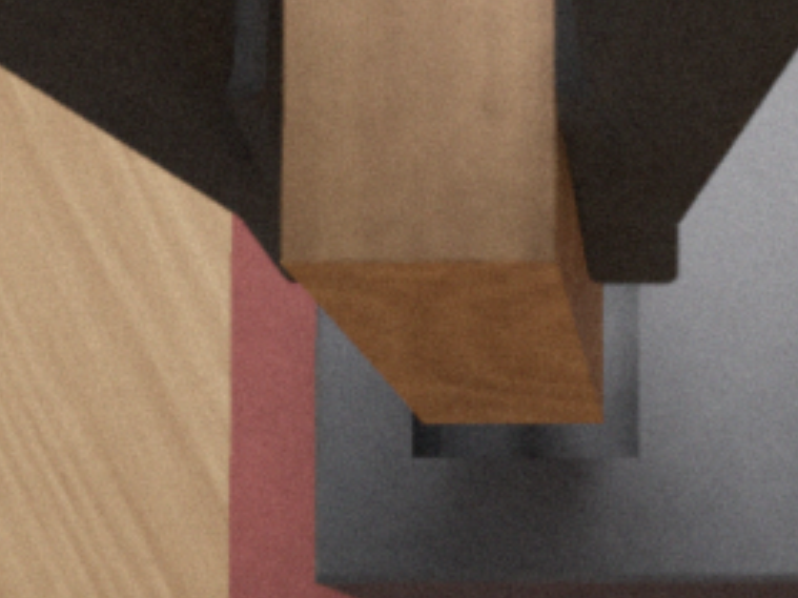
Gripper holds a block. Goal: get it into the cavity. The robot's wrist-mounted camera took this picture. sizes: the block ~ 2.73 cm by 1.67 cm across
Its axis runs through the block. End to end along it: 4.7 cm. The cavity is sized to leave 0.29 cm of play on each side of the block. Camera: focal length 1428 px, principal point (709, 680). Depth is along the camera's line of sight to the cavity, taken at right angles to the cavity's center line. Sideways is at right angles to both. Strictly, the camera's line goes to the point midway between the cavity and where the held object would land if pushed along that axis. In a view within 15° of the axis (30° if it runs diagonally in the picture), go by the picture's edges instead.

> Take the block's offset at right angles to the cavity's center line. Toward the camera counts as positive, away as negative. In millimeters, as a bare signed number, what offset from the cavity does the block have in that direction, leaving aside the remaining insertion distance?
1.2
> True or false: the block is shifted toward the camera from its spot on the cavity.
True
